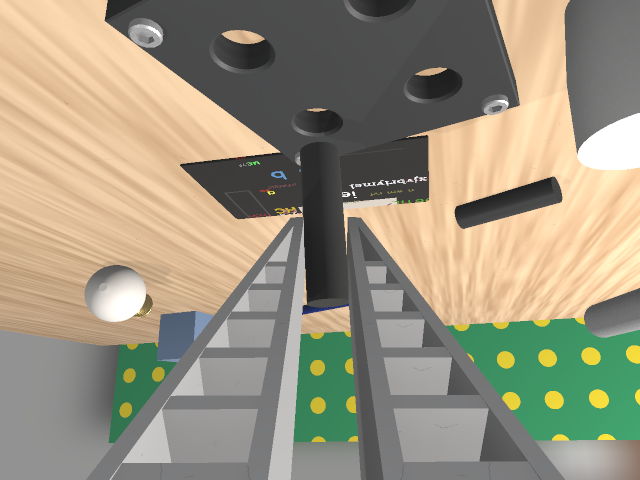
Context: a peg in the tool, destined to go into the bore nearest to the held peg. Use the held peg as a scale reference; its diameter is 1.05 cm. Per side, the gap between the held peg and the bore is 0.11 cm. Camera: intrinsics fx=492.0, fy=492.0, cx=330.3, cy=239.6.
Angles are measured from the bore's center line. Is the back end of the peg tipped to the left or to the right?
right
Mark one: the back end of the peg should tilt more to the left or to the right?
left
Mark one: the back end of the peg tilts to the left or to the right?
right
